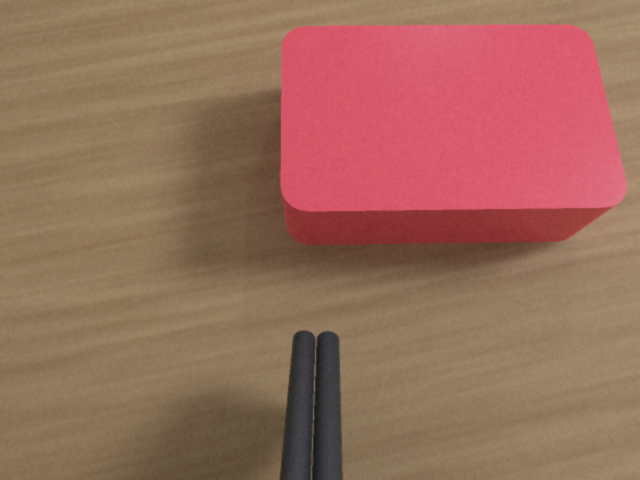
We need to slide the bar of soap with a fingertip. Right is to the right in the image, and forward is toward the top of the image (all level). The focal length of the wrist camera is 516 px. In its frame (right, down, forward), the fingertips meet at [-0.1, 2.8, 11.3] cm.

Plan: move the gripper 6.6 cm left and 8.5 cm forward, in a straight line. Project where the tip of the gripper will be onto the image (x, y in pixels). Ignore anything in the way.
[73, 46]

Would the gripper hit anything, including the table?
No.

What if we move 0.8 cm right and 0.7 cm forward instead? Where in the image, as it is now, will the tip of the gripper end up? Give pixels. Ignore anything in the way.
[350, 336]

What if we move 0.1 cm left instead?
[312, 368]

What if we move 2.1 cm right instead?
[412, 367]
